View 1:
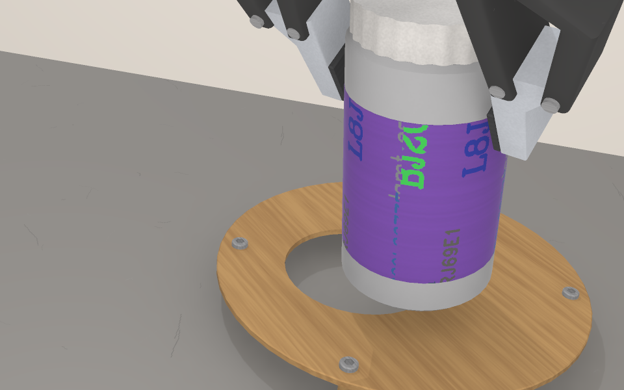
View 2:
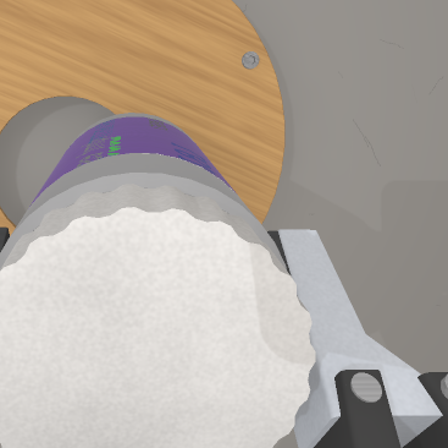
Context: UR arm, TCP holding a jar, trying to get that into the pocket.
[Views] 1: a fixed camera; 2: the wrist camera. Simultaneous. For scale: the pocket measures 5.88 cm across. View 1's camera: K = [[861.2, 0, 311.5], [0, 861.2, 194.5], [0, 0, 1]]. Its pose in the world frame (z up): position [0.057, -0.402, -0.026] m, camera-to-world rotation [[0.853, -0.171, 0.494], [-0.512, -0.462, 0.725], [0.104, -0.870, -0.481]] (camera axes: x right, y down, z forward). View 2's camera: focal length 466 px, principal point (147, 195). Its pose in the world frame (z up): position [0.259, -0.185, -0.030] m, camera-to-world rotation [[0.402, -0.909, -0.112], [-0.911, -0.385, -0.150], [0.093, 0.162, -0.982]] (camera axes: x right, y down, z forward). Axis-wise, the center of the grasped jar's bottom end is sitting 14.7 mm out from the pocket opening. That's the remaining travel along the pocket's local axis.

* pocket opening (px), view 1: (359, 268)
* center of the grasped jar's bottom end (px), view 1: (415, 265)
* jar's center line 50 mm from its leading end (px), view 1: (424, 147)
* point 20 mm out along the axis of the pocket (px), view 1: (366, 224)
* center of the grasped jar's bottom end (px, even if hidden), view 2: (133, 188)
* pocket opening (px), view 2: (67, 173)
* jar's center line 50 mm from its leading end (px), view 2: (136, 239)
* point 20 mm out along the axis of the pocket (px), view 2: (63, 180)
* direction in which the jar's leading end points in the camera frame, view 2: [-0.04, -0.28, 0.96]
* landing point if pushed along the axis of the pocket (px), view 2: (131, 182)
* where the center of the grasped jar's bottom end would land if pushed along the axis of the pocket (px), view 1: (409, 298)
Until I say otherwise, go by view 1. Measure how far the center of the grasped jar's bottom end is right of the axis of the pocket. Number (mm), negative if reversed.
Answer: +21
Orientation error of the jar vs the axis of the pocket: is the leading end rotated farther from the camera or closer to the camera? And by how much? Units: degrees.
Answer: farther, 5 deg
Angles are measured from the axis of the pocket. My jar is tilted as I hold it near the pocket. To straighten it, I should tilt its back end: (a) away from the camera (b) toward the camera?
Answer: a
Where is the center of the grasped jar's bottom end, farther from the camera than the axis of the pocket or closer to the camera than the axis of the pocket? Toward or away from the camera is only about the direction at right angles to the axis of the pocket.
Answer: closer
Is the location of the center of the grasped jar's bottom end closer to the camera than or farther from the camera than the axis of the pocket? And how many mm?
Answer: closer, 14 mm
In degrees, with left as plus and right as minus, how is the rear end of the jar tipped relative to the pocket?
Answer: +6°
